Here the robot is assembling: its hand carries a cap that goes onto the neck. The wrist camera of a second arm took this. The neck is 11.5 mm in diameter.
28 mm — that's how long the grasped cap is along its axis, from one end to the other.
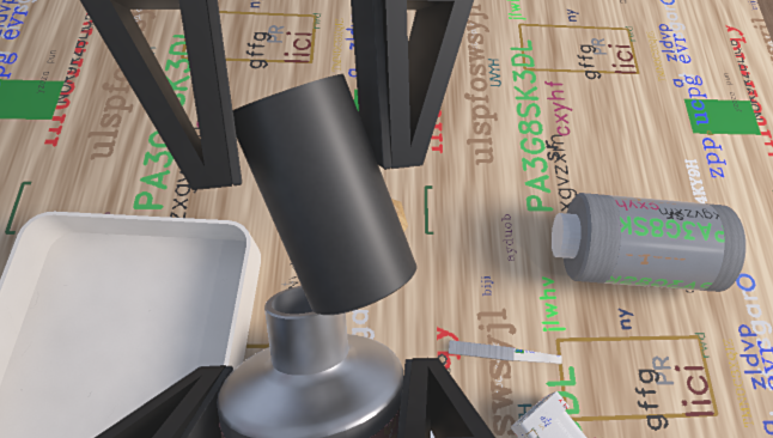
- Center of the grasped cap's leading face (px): x=365, y=287
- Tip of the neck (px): x=304, y=299
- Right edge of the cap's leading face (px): x=416, y=266
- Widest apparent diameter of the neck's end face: 80 px
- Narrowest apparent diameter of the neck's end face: 32 px
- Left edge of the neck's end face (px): x=264, y=304
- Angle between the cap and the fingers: 17°
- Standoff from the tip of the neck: 3.0 mm
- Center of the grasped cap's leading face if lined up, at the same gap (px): x=302, y=281
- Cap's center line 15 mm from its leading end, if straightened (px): x=357, y=184

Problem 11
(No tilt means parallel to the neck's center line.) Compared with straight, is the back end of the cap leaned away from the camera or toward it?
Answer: Away from the camera

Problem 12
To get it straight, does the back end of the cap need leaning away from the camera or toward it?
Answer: Toward the camera

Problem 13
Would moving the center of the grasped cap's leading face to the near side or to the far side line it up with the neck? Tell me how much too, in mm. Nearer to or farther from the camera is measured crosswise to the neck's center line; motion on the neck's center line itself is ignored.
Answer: Far side, 5.1 mm

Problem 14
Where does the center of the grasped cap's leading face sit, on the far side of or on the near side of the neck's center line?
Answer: Near side

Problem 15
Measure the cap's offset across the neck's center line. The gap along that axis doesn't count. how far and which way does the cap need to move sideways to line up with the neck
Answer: 8.7 mm left

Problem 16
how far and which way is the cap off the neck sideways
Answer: 8.7 mm right

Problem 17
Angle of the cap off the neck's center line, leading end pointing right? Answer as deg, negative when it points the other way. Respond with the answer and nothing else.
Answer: 16
